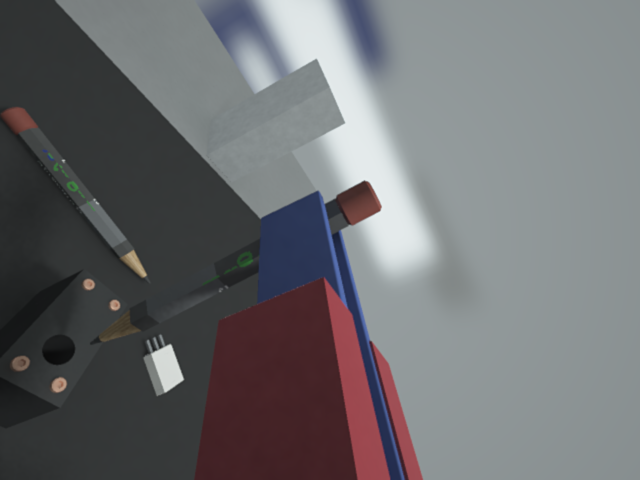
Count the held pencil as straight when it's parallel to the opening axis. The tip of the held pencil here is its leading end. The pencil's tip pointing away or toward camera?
toward

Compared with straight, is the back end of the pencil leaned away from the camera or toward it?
Away from the camera

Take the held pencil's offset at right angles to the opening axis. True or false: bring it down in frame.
False

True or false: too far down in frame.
True

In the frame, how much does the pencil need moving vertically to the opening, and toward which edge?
3 mm, toward the top edge

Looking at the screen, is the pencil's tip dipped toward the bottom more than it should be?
Yes
